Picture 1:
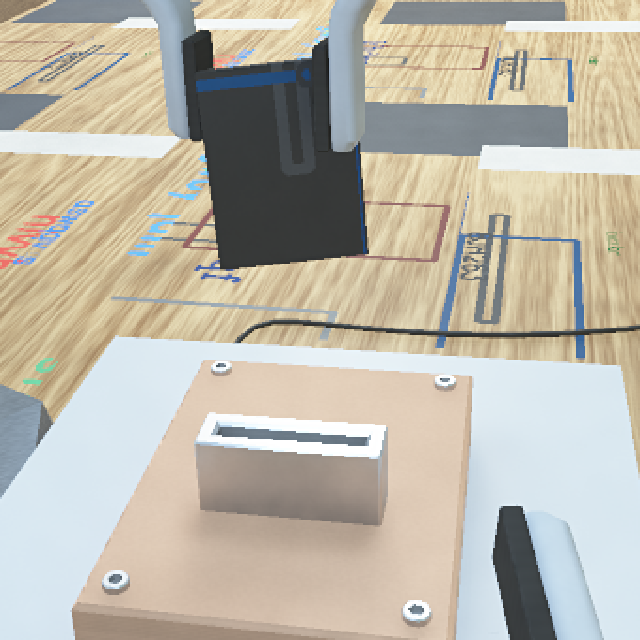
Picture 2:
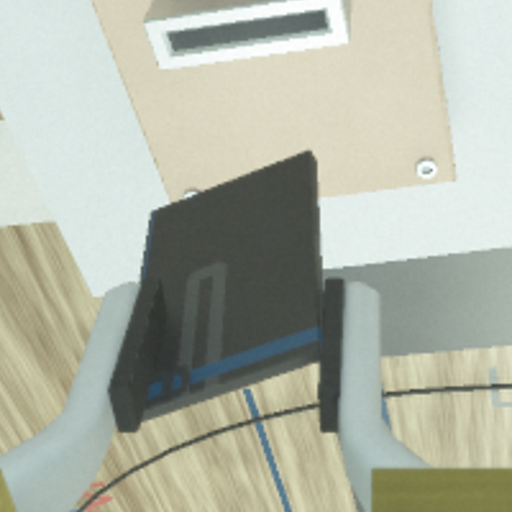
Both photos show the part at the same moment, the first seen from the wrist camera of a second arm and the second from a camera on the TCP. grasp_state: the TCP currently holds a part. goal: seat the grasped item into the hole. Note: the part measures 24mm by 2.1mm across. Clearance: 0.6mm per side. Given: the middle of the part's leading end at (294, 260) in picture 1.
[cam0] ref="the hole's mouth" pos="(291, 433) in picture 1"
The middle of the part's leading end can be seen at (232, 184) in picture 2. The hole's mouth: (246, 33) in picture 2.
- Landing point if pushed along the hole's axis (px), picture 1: (300, 411)

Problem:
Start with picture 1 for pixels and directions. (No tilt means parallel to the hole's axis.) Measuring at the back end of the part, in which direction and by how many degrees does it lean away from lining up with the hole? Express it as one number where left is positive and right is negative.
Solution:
+4°

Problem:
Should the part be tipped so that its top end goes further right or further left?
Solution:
right
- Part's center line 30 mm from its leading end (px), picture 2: (220, 374)
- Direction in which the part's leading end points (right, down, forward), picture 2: [-0.09, -0.60, 0.80]
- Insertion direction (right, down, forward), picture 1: [0.04, 0.91, 0.42]
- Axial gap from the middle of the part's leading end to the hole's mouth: 28 mm

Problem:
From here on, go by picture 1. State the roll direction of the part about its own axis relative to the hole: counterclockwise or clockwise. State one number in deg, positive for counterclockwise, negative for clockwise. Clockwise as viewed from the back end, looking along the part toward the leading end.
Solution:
14

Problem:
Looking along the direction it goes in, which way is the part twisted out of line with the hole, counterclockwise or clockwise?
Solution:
It's twisted 14° counterclockwise out of line.
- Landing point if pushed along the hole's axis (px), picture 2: (255, 70)
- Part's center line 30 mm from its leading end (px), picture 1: (274, 76)
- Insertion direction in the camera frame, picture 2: [-0.01, -0.57, 0.82]
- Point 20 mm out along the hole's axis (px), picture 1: (286, 327)
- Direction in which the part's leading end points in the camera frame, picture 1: [0.10, 0.93, 0.36]

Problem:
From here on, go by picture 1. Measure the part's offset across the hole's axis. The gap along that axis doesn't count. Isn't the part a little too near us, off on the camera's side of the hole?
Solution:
No

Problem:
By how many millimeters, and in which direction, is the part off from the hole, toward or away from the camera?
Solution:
7 mm away from the camera
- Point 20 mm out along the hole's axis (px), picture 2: (229, 106)
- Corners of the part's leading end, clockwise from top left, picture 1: (220, 266), (367, 250), (368, 254), (220, 271)

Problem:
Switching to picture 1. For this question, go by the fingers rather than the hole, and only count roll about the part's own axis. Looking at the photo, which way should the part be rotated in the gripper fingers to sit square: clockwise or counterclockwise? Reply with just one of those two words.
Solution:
clockwise

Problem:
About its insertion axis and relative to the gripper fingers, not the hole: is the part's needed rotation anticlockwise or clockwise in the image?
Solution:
clockwise
